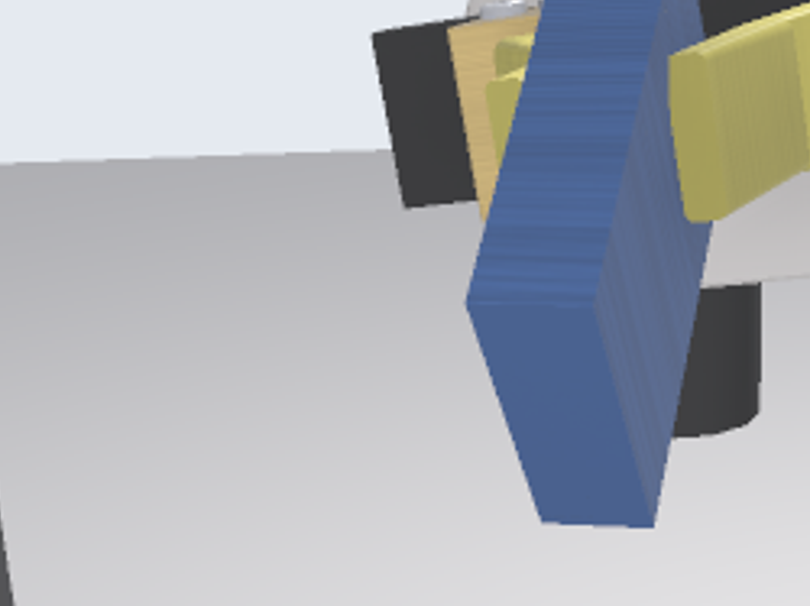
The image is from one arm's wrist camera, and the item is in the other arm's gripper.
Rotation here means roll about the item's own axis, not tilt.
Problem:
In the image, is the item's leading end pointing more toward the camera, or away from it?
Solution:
Toward
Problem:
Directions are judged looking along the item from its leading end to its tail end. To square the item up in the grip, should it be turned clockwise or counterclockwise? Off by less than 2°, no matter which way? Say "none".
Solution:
Counterclockwise
